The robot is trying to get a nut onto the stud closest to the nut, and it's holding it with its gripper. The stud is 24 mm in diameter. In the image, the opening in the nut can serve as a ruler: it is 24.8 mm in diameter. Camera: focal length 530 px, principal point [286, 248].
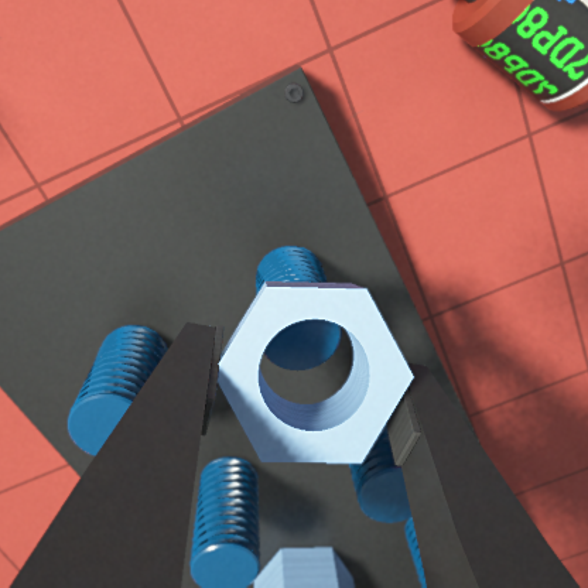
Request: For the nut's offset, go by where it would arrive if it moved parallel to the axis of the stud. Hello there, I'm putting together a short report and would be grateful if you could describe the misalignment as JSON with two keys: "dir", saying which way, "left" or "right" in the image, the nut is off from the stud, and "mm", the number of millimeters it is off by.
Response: {"dir": "right", "mm": 0.8}
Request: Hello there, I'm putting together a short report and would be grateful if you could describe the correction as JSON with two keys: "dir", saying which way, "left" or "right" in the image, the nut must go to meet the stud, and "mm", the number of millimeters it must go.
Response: {"dir": "left", "mm": 0.8}
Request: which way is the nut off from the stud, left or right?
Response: right
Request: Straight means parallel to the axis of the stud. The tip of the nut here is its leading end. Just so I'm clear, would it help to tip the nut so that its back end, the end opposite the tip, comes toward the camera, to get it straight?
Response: No
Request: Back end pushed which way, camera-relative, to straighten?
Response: Away from the camera.
